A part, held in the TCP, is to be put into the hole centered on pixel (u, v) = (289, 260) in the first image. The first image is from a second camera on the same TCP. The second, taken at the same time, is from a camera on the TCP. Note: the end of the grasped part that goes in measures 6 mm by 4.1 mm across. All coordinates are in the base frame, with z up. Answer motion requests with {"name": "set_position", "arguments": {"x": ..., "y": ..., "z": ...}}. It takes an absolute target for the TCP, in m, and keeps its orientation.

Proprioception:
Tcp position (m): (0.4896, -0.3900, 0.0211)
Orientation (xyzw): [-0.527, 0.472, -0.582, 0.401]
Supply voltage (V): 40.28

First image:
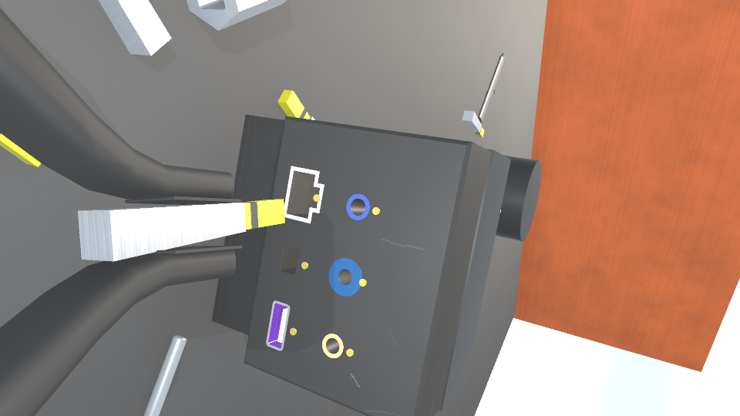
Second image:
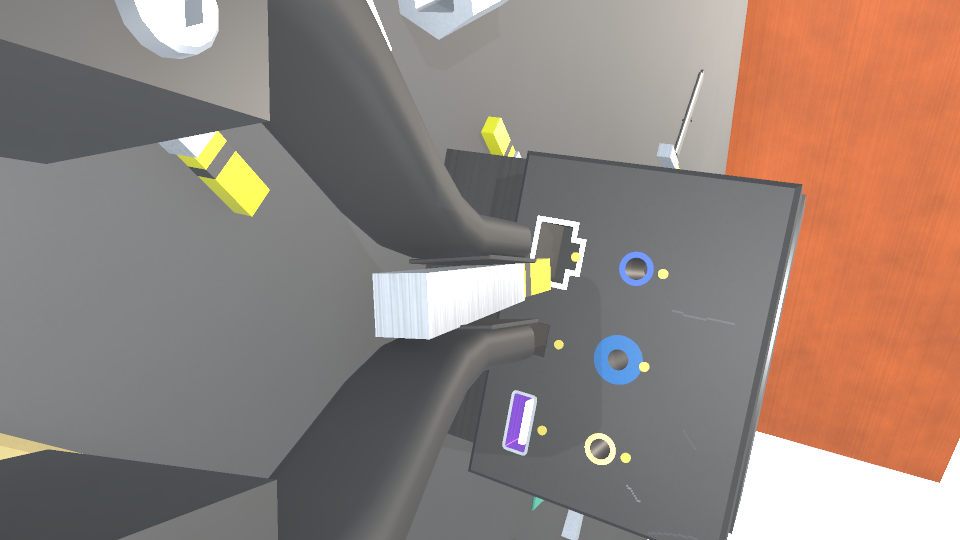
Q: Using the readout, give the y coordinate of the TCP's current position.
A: -0.3900 m
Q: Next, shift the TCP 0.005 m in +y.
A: {"name": "set_position", "arguments": {"x": 0.4896, "y": -0.3850, "z": 0.0211}}
